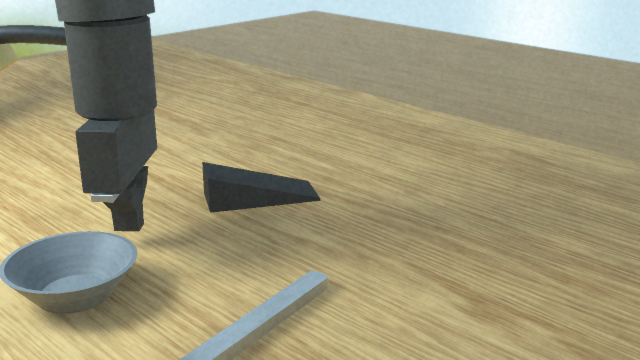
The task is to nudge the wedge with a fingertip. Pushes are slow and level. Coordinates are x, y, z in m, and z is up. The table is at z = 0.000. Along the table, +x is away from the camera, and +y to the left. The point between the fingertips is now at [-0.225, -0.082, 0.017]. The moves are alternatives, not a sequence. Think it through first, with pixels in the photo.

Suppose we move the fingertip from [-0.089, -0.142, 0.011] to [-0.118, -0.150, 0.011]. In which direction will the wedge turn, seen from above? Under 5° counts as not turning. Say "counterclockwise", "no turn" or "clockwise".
Center of mass: [246, 188]
Path: [219, 176] to [223, 187]
Looking along the push, its line passes 0.020 m right of the center of mass.
Pushing on the right turns it counterclockwise.
Answer: counterclockwise

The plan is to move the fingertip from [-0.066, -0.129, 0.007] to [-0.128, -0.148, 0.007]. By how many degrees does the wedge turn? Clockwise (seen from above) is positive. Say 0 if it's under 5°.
Center of mass: [246, 188]
Path: [210, 171] to [220, 194]
Looking along the push, its line passes 0.025 m right of the center of mass.
Pushing on the right turns it counterclockwise.
Answer: -30

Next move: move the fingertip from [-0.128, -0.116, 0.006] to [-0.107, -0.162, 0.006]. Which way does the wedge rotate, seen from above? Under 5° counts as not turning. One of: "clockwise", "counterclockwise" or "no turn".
Center of mass: [246, 188]
Path: [187, 195] to [237, 187]
Looking along the push, its line passes 0.019 m left of the center of mass.
Pushing on the left turns it clockwise.
Answer: clockwise

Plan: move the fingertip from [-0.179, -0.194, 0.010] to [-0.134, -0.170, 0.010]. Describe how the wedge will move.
Center of mass: [246, 188]
Path: [263, 213] to [242, 194]
Looking along the push, its line passes 0.007 m left of the center of mass.
Pushing on the left turns it clockwise.
Answer: It slides, and turns clockwise by about 20° (seen from above).

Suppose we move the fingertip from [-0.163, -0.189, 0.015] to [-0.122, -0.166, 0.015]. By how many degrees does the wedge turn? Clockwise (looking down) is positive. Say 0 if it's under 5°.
Center of mass: [246, 188]
Path: [259, 200] to [238, 184]
Looking along the push, its line passes 0.006 m left of the center of mass.
Pushing on the left turns it clockwise.
Answer: 20
